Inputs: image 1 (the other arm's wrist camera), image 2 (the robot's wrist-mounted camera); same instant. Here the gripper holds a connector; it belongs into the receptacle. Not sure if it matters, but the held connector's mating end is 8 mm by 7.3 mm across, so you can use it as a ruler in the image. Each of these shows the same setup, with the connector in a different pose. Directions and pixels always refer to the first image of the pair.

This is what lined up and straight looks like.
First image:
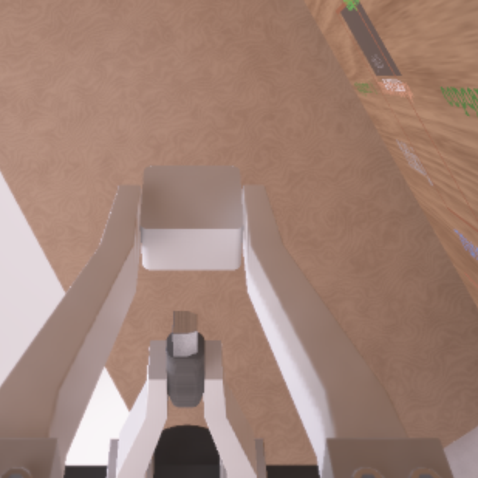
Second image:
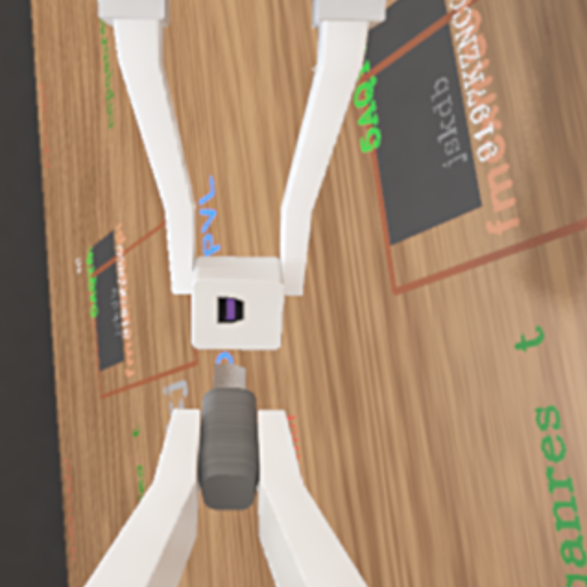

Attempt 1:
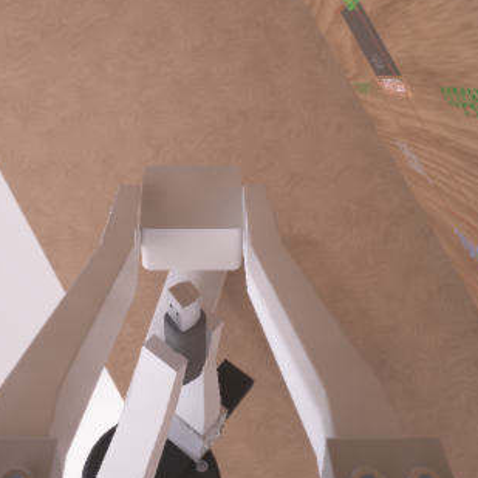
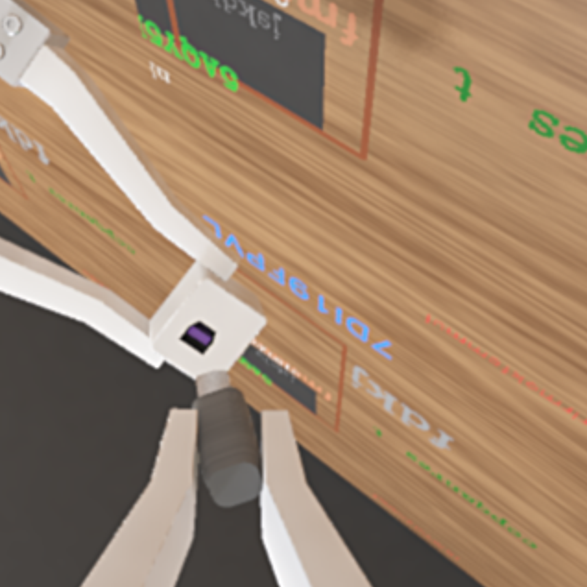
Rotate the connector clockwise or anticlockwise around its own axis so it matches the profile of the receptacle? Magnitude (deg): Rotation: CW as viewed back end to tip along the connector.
34.0° anticlockwise
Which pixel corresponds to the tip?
[184, 292]

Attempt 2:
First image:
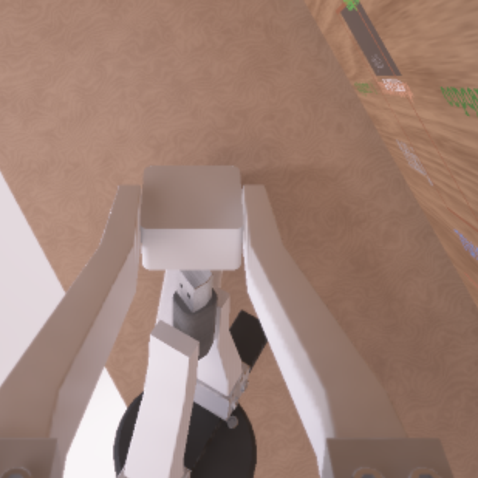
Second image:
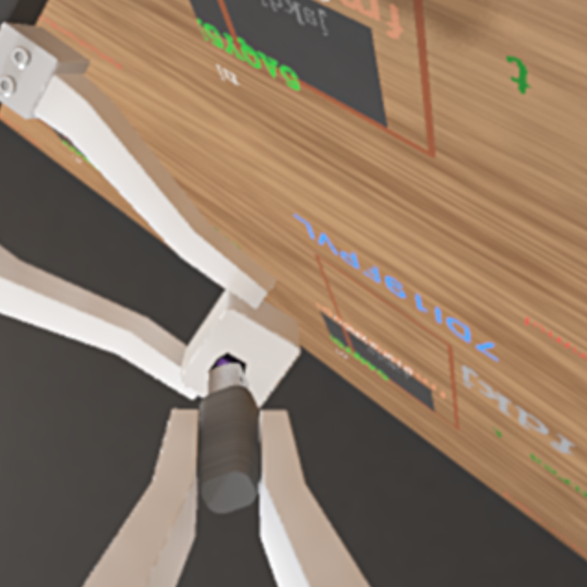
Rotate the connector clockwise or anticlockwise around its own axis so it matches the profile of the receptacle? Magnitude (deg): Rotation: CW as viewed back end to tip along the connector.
34.4° anticlockwise
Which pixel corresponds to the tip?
[196, 272]

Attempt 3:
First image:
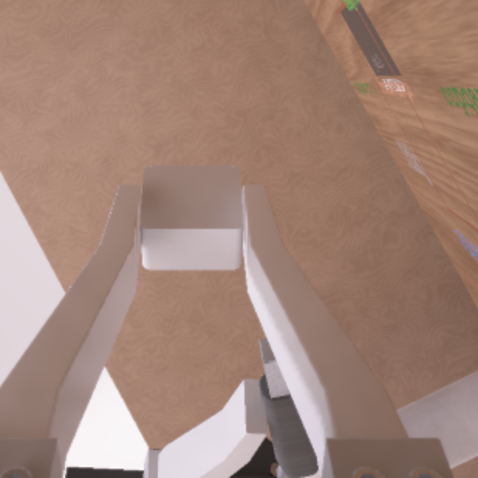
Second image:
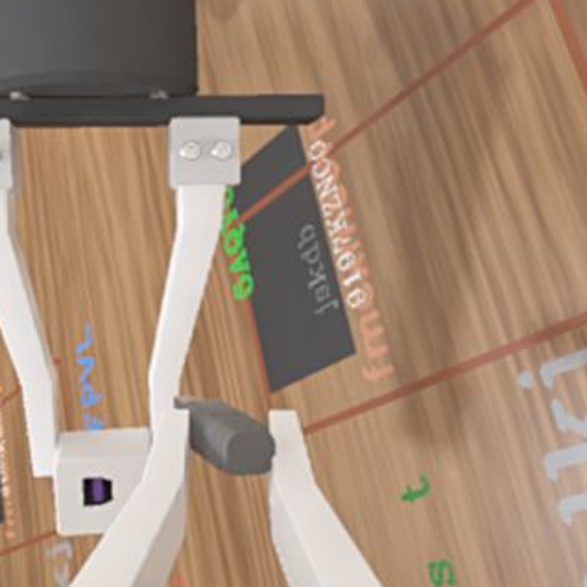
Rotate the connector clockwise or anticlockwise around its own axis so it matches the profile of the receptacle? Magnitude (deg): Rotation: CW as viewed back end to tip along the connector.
4.2° anticlockwise
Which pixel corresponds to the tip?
[275, 348]

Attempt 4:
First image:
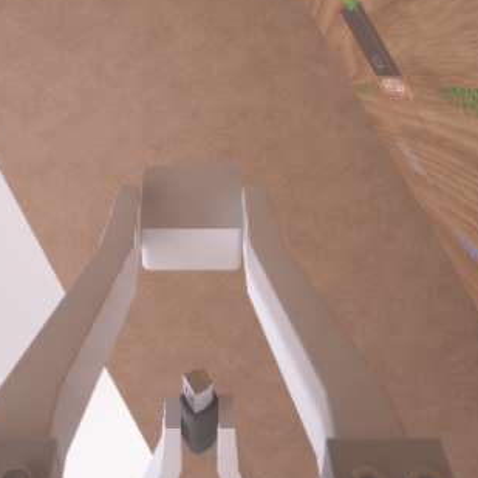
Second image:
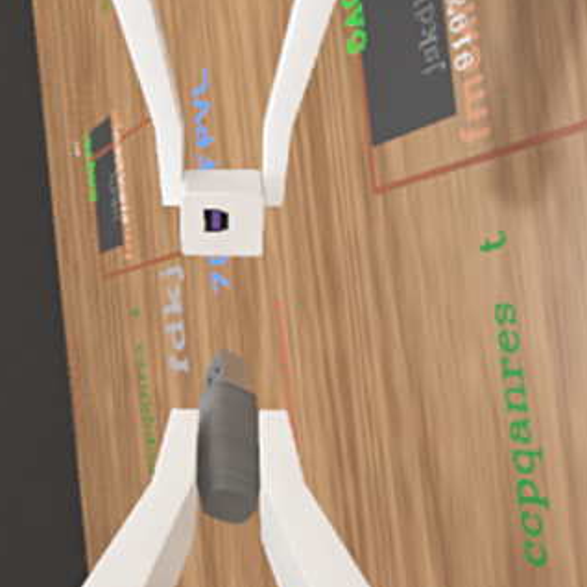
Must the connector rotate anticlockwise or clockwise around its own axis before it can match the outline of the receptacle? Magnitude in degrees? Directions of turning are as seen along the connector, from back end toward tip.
28.7° anticlockwise
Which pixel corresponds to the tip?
[198, 380]

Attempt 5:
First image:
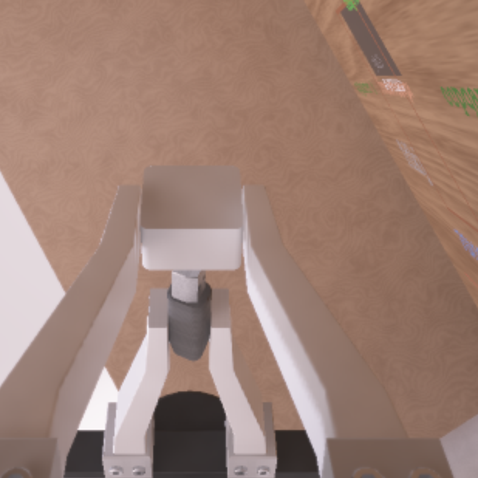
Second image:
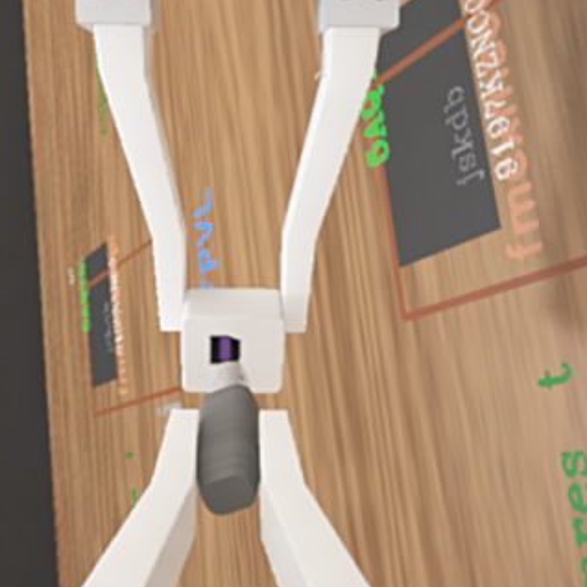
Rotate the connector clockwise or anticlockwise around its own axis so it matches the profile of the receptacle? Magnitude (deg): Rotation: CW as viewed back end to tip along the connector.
23.9° clockwise
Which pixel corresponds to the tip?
[189, 265]
